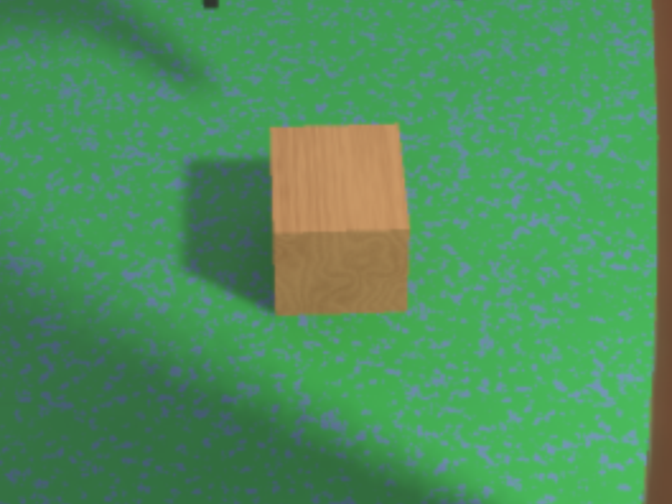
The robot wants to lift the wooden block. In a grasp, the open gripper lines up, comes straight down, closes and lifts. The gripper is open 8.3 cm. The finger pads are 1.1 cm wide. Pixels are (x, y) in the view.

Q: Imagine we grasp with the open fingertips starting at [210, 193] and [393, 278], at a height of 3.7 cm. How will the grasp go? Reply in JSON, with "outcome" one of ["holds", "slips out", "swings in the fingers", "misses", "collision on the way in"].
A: {"outcome": "slips out"}
